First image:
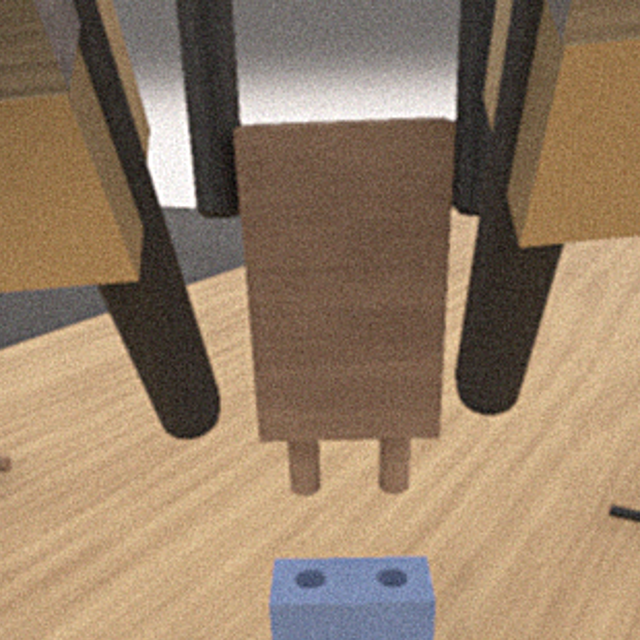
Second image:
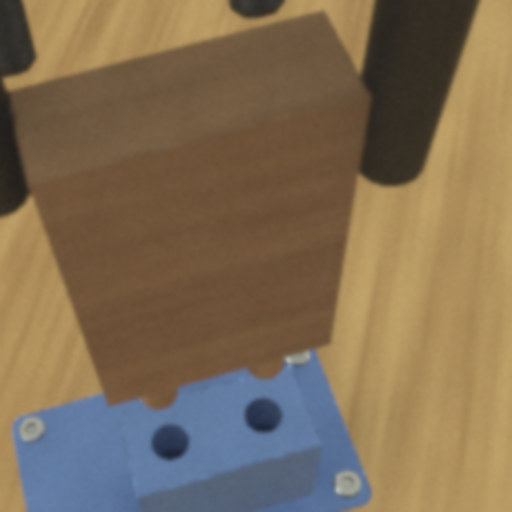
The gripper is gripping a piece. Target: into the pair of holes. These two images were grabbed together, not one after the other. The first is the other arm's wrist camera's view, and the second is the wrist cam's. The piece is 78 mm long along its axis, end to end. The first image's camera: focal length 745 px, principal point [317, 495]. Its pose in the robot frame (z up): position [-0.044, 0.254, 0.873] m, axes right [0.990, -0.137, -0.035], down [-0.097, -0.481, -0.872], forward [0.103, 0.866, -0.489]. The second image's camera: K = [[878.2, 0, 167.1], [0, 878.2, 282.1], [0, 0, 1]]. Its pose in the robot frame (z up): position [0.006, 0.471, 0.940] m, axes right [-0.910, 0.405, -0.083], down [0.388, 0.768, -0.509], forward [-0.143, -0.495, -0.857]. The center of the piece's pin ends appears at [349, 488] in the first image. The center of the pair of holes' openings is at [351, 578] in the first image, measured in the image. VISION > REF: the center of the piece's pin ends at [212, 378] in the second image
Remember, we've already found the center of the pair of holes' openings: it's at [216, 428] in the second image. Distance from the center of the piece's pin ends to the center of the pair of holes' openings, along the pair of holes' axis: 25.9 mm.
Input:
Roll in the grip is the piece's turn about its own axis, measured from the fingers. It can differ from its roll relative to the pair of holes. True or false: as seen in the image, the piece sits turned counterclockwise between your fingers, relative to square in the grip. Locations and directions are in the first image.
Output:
True
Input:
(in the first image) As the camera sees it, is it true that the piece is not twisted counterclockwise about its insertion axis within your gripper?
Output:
No
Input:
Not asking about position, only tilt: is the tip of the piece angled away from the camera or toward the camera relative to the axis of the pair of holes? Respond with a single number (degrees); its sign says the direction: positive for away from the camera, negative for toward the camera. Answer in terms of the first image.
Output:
0
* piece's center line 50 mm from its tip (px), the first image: [346, 273]
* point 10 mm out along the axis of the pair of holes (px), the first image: [350, 545]
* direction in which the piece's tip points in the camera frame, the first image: [0.04, 0.87, 0.50]
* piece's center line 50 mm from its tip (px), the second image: [197, 228]
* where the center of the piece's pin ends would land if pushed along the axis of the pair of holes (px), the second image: [216, 428]
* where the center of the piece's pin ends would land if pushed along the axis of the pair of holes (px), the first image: [351, 578]
